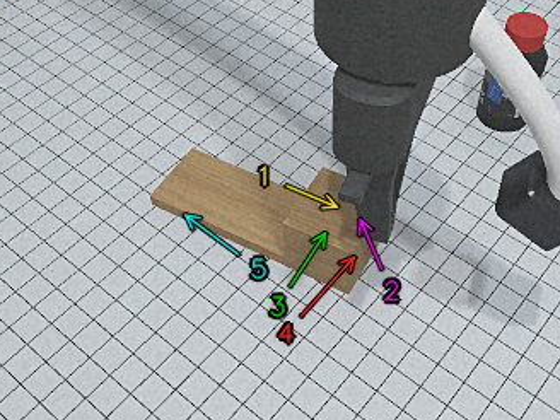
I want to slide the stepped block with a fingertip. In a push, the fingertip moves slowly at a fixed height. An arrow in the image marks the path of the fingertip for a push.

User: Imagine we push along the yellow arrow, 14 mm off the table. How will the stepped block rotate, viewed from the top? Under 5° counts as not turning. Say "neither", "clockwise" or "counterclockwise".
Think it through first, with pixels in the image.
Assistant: The push goes from [286, 185] to [336, 206].
In the image, it goes mostly right.
The center of mass is at [300, 221].
The push's line passes above the center of mass.
Pushing right, above the center of mass, turns it clockwise.
Answer: clockwise
